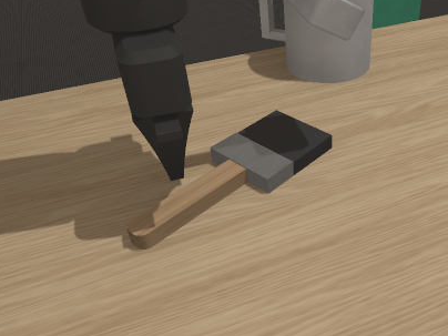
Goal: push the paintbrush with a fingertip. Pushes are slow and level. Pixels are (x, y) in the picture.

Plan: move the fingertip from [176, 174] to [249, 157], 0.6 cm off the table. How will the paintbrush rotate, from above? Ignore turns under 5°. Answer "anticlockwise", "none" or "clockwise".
clockwise
